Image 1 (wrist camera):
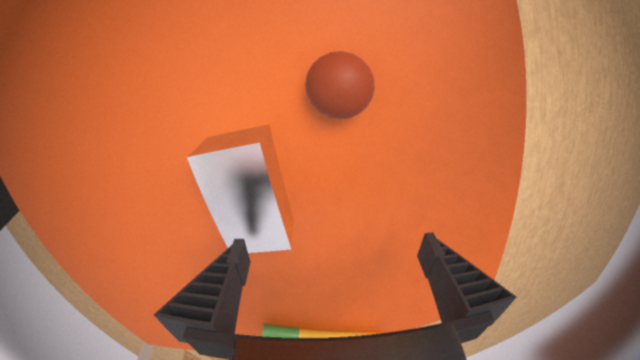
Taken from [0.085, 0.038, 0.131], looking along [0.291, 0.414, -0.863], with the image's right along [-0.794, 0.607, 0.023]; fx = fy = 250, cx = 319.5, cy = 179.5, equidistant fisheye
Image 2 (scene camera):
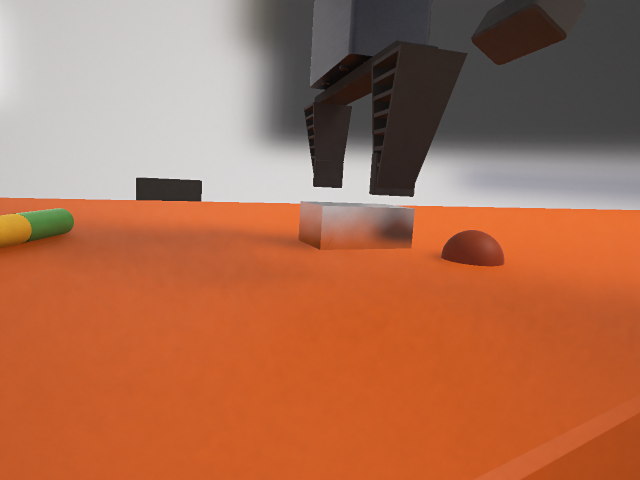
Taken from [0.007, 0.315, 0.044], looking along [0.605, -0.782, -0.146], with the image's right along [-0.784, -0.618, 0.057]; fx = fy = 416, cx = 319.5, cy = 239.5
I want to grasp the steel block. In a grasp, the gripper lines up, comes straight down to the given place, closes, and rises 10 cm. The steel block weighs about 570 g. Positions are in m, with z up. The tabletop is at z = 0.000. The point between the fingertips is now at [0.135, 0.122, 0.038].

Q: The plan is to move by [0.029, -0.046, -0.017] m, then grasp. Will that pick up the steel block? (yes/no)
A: yes

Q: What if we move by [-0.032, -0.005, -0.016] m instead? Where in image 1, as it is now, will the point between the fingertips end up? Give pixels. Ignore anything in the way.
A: [376, 197]

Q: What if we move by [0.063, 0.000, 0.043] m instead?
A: [245, 350]

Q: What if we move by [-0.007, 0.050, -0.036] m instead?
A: [378, 246]

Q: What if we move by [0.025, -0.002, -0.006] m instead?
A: [298, 260]

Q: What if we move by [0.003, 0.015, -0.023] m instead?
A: [343, 238]
